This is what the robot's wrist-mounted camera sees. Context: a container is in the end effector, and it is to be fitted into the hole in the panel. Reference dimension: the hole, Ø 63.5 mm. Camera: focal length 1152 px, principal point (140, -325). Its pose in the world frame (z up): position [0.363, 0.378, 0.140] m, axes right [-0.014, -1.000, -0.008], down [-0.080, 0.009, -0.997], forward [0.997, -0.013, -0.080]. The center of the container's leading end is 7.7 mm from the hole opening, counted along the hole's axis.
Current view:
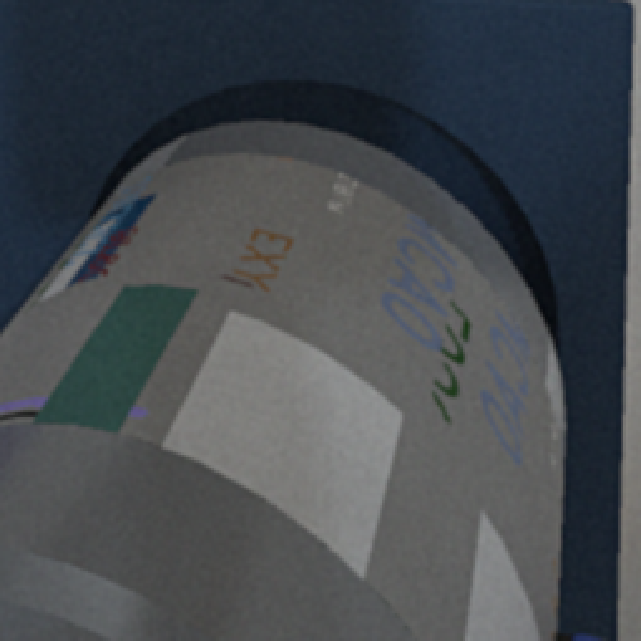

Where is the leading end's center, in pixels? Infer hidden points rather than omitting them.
(307, 350)
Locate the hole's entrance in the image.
(309, 310)
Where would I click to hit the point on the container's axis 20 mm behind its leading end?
(264, 463)
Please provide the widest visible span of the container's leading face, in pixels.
495
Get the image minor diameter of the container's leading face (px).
385
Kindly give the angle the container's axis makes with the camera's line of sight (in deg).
37.3
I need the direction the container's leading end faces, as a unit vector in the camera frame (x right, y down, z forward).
[0.37, -0.08, 0.92]
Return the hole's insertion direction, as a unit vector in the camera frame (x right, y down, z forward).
[0.19, -0.08, 0.98]
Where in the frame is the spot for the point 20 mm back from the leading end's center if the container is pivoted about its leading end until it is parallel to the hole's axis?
(297, 469)
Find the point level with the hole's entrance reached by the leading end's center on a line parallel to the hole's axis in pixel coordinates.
(310, 313)
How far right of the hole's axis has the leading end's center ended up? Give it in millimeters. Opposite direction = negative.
0.1
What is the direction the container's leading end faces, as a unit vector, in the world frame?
[0.92, -0.39, 0.01]
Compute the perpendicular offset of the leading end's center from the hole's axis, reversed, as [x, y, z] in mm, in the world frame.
[0.0, 0.1, 0.3]
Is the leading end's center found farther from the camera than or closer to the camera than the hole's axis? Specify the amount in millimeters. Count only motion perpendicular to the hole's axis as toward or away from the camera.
0.3 mm farther
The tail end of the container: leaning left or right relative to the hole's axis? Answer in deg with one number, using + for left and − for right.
10.7
